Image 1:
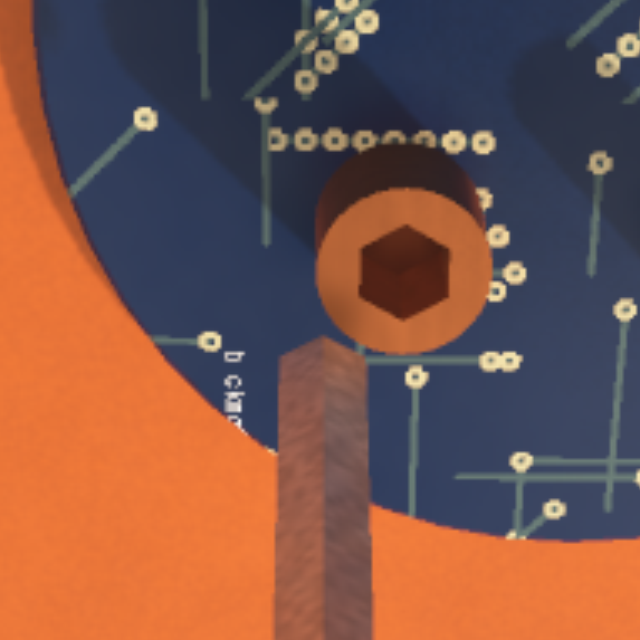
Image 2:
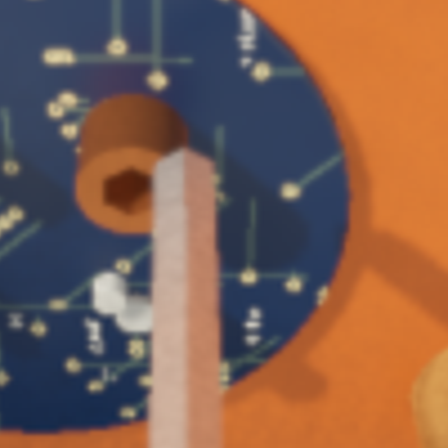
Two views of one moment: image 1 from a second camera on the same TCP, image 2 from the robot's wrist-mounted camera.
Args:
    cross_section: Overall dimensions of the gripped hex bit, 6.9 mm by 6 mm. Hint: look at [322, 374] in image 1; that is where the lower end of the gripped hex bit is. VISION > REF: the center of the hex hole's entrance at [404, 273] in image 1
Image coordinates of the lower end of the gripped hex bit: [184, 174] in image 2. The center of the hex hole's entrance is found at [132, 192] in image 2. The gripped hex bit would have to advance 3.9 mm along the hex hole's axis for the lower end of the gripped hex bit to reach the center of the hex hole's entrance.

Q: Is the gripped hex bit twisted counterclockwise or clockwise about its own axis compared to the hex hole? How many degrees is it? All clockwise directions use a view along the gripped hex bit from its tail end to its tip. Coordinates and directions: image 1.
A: counterclockwise, 1 degree
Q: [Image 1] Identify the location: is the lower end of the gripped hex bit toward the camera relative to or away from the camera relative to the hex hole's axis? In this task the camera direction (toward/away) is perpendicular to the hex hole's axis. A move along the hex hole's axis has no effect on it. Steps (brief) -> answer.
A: Image 1: tip at [322, 374], hex hole at [404, 273]
Image 2: tip at [184, 174], hex hole at [132, 192]
Let g be the gap along the axis, d the offset away from image 1's camera, and s the offset to the right in image 1
s ≈ -6.1 mm
In image 1 it looks 6.3 mm out along the axis: 0.39 g + 0.92 d + 0.05 s = 6.3
In image 2 it looks -2.1 mm out along the axis: 0.66 g - 0.75 d + 0.09 s = -2.1
Solving: g = 3.9 mm, d = 5.5 mm
So: away
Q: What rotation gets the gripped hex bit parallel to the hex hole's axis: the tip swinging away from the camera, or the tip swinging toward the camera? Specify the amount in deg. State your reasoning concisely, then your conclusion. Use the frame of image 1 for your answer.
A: If it were straight, the gripped hex bit would be seen about 25° from end-on
It's seen about 33° from end-on
Its tail end leans 33 - 25 = 8° away from the camera, so its tip points toward the camera
So: away, 8 degrees
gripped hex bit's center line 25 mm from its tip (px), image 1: [323, 598]
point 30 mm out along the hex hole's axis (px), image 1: [425, 474]
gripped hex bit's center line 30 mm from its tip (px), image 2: [185, 357]
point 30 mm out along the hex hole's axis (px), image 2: [123, 398]
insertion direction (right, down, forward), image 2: [-0.01, -0.76, 0.65]
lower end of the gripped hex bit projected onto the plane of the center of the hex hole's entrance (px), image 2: [184, 150]
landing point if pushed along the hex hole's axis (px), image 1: [322, 351]
